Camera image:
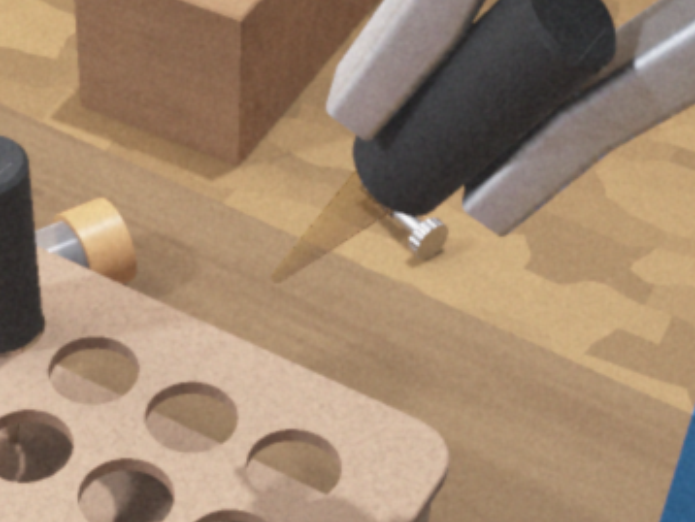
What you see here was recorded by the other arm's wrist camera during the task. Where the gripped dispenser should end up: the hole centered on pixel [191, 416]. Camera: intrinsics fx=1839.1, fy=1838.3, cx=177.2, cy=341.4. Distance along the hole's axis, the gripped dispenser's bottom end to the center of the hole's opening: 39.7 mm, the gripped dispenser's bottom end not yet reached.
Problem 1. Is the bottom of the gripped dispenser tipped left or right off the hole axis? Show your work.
Bottom at (275, 278)
50 mm back along its center line: (456, 117)
If it were straight, that would be at (286, 35)
The difference has a component of 171.1 px right
At about 6.96 px/mm, that's 171.1 / 6.96 = 24.6 mm
Its rear end leans asin(24.6 / 50) = 29° that way, so its bottom points left
Answer: Left

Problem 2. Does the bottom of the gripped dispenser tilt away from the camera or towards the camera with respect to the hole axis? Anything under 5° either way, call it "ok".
Away

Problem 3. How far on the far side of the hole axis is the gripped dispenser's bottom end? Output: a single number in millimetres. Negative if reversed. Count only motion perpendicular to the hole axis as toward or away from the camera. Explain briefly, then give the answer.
Bottom at (275, 278), hole at (191, 416)
Gap along the axis ≈ 39.7 mm
Pushed straight in, it lands at (268, 433)
Its miss has a component of 14.8 px towards the camera
Scale that way ≈ 4.23 px/mm
Offset = 14.8 / 4.23 = 3.5 mm
Answer: -3.5

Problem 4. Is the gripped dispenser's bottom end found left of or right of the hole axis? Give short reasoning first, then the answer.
Bottom at (275, 278), hole at (191, 416)
Gap along the axis ≈ 39.7 mm
Pushed straight in, it lands at (268, 433)
Its miss has a component of 77.7 px right
Scale that way ≈ 5.53 px/mm
Offset = 77.7 / 5.53 = 14.1 mm
Answer: Right
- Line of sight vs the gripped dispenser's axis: 44°
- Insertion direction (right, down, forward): [0.01, 0.68, 0.74]
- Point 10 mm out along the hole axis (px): (191, 380)
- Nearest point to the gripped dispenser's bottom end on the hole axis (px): (190, 261)
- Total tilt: 32°
